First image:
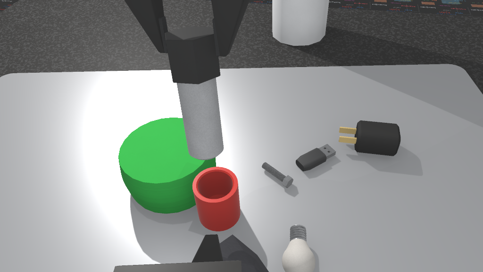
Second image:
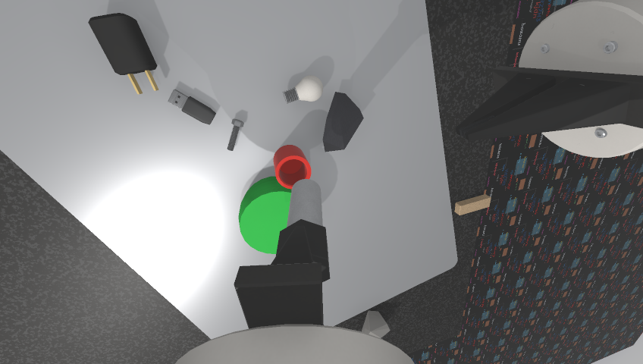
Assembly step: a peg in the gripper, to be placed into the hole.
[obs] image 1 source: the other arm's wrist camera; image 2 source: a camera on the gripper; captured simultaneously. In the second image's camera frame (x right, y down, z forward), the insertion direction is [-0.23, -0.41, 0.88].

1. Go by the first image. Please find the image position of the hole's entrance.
[215, 183]

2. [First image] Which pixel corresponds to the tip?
[206, 151]

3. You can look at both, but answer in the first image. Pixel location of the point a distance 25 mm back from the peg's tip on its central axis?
[201, 118]

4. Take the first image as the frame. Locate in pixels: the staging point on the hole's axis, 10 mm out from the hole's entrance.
[213, 175]

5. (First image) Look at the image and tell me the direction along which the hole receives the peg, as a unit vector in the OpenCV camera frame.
[0.05, 0.72, 0.69]

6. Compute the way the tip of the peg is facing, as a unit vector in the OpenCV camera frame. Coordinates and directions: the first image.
[0.07, 0.86, 0.51]

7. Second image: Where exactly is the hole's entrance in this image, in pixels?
[293, 172]

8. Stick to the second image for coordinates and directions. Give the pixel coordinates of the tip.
[306, 190]

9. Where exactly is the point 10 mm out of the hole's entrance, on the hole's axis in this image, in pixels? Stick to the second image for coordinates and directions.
[295, 176]

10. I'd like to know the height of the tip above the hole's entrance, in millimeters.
39.3

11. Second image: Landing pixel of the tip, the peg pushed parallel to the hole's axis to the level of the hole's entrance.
[299, 172]

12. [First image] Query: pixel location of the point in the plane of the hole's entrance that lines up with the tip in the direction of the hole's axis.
[212, 189]

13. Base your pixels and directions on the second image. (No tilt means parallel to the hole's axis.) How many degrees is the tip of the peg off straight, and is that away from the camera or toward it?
3°, toward the camera

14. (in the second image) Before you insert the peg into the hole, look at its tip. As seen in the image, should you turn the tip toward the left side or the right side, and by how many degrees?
The left side, 13 degrees

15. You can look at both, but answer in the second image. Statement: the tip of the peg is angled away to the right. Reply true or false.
true

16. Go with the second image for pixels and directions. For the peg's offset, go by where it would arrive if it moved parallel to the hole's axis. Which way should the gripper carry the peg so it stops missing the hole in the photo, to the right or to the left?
It should carry it to the left.
